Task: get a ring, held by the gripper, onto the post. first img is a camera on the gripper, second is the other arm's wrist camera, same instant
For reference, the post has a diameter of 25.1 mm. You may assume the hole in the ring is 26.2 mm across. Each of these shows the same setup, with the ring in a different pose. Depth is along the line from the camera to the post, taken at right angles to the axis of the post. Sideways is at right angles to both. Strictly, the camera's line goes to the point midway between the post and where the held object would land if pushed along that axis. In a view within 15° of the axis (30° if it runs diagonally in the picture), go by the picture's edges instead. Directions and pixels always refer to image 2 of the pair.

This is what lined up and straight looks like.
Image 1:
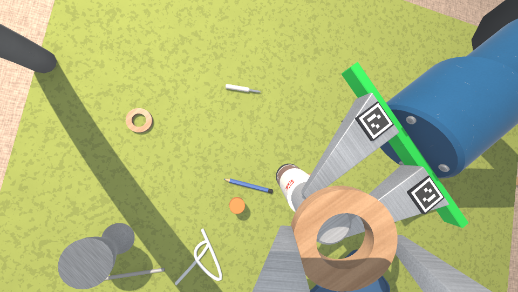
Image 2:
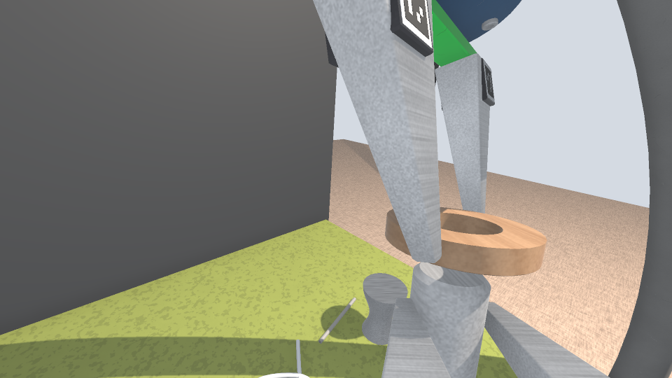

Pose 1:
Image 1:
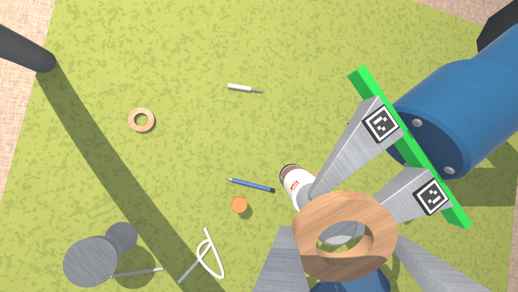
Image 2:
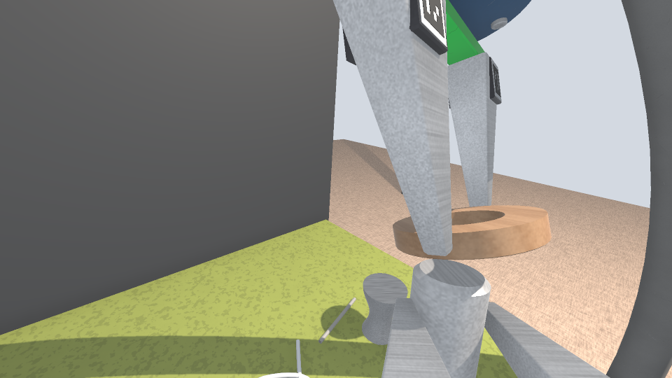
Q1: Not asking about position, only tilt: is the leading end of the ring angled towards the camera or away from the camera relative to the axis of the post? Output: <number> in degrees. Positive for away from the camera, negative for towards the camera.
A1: -2
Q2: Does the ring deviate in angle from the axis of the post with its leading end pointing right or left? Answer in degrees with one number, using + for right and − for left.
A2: +15
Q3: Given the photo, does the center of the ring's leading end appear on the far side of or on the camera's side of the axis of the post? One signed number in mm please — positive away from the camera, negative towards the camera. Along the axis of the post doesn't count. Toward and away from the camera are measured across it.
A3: +3.8
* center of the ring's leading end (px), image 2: [464, 238]
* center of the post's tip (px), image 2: [450, 271]
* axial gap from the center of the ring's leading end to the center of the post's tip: 11.6 mm

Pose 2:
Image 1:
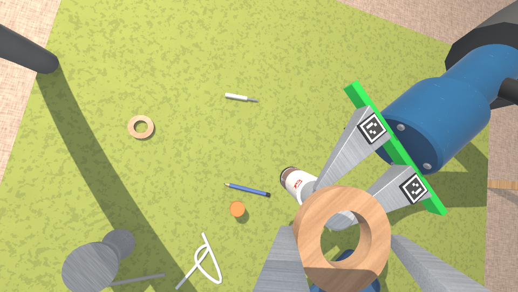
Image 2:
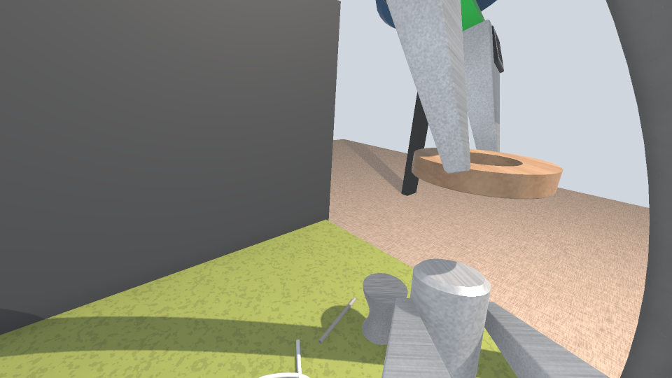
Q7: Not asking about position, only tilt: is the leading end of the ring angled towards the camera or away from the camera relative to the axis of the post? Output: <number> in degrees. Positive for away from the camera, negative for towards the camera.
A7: +8
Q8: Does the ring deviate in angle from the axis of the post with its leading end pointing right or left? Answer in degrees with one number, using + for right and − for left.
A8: -3
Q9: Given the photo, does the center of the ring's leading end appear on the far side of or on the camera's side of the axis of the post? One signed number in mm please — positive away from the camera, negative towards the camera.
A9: +17.0
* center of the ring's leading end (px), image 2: [476, 177]
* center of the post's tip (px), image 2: [450, 271]
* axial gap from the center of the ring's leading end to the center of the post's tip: 32.3 mm

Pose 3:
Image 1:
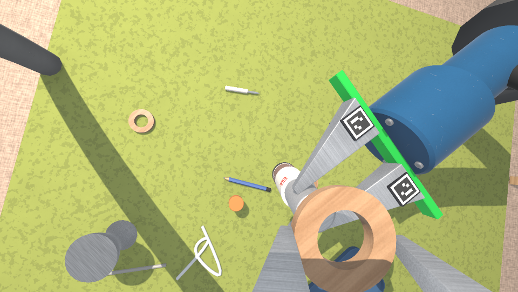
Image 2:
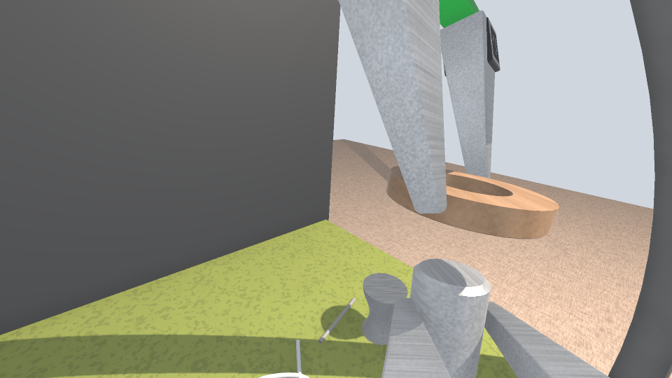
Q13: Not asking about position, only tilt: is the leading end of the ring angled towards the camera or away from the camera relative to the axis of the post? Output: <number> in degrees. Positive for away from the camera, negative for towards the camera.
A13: +4
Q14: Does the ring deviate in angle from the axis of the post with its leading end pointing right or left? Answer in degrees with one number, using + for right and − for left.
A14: -7
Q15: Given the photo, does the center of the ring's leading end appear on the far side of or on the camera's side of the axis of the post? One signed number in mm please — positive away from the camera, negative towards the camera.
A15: -2.9
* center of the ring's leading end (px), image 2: [458, 205]
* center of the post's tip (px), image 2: [450, 271]
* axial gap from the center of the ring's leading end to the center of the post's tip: 24.4 mm
